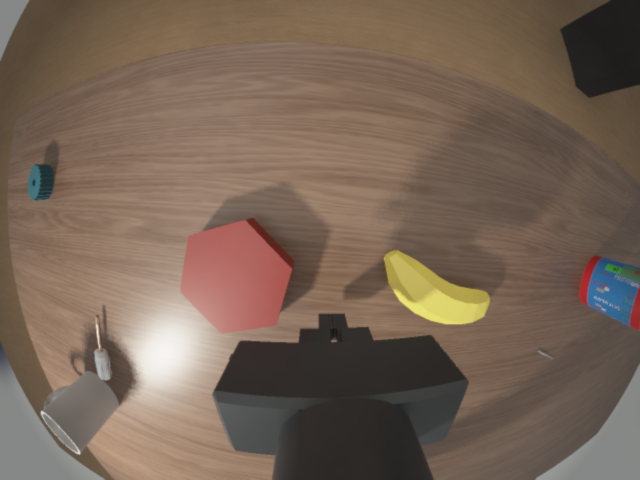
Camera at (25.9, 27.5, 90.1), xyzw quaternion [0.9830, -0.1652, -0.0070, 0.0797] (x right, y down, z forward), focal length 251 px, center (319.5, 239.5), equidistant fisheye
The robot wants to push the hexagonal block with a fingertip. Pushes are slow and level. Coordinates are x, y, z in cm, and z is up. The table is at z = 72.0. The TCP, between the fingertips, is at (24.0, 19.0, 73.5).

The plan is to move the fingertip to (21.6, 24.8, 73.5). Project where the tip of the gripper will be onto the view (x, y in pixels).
(270, 258)

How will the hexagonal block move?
It slides, and turns counterclockwise by about 25° (seen from above).

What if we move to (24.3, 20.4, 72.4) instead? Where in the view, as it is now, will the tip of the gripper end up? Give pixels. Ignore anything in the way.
(327, 297)

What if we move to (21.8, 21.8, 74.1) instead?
(288, 299)

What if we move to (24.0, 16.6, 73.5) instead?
(340, 344)

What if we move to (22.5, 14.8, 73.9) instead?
(329, 370)

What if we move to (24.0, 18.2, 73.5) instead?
(334, 327)
